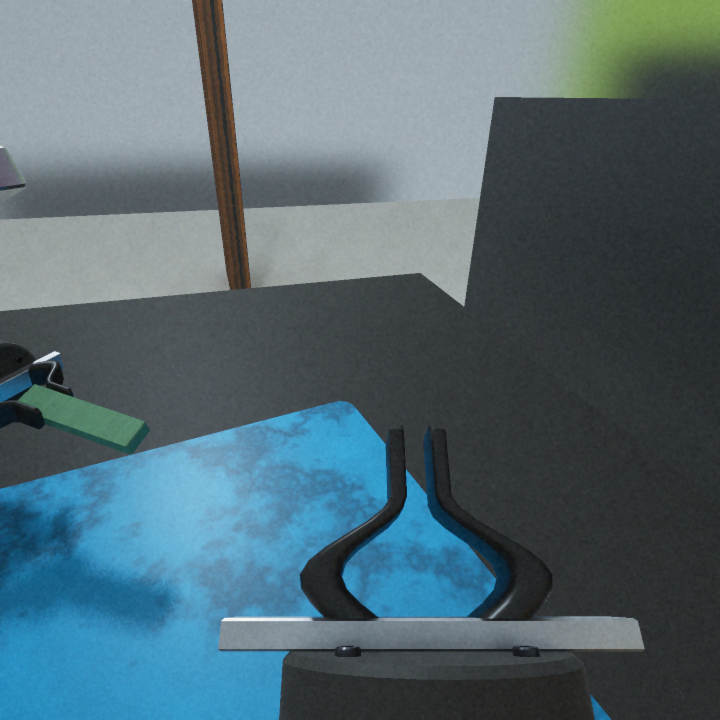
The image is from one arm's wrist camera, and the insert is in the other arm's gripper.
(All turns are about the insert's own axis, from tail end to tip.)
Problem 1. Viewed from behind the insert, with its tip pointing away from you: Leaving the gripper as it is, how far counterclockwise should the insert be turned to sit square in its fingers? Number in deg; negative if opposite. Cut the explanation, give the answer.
+19
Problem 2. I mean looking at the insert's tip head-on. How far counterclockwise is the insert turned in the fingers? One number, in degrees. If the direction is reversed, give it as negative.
+19
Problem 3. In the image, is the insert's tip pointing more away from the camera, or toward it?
Toward
